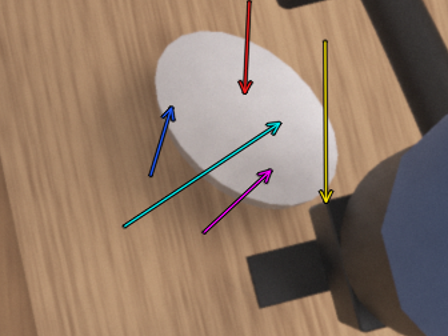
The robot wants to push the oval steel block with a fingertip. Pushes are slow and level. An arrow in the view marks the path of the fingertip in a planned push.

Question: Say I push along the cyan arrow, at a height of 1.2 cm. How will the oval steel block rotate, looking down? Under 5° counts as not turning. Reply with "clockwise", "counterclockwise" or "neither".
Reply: counterclockwise
